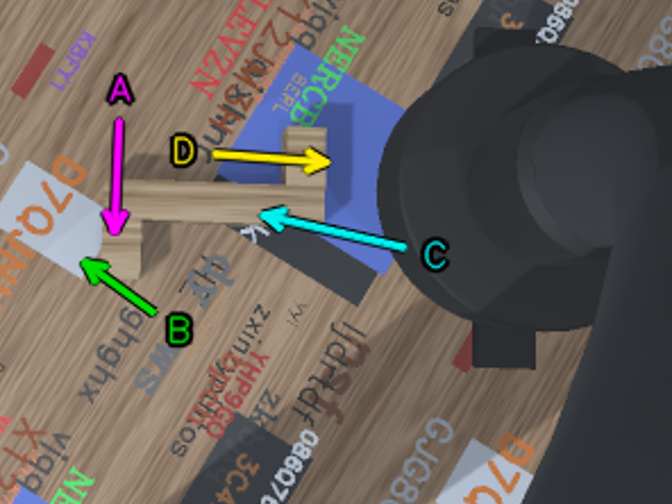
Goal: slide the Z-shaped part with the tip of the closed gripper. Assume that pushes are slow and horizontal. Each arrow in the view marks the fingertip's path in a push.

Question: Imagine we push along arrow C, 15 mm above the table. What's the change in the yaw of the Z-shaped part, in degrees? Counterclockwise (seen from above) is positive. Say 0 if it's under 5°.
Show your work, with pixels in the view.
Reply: The push goes from [403, 247] to [264, 215].
In the view, it goes mostly left.
The center of mass is at [212, 204].
The push's line passes through the center of mass.
Pushing left, through the center of mass, slides it with almost no turn.
Answer: 0
